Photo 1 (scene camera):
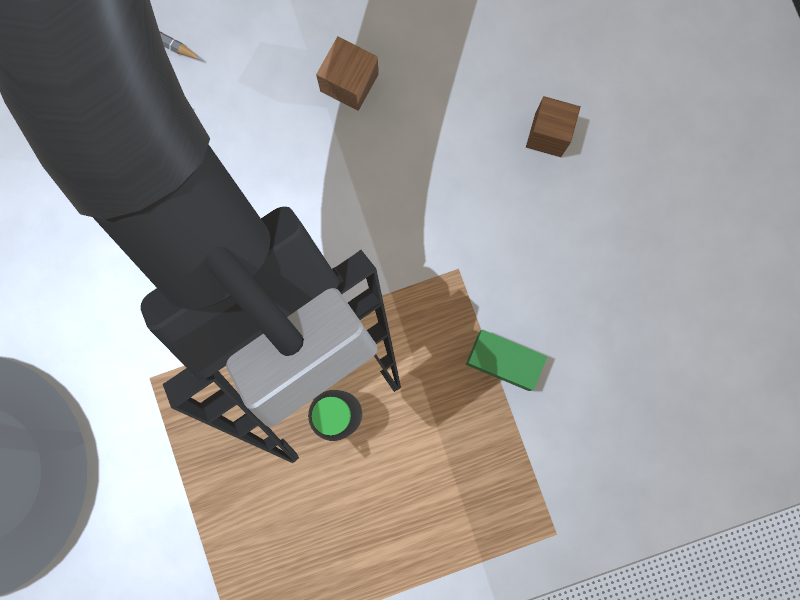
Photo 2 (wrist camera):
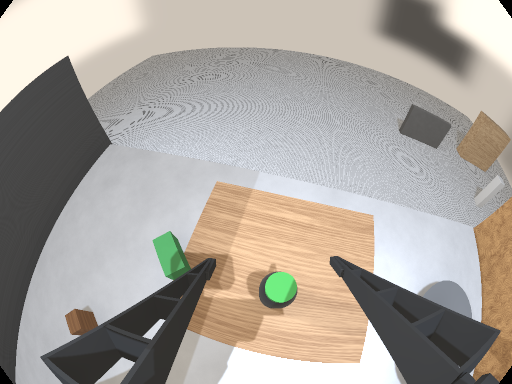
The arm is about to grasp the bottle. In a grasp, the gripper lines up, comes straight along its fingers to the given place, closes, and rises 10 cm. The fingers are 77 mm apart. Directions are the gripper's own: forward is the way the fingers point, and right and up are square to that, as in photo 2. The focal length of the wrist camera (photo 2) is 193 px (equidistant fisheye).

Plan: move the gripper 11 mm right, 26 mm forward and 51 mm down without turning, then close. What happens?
A finger catches its edge, and pushes it aside.

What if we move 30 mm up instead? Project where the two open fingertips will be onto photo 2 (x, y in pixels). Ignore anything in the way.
(213, 218) and (333, 217)

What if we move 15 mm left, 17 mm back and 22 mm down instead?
(191, 300) and (311, 302)

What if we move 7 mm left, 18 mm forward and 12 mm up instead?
(211, 236) and (314, 236)

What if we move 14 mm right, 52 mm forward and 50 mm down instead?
(244, 284) and (319, 281)
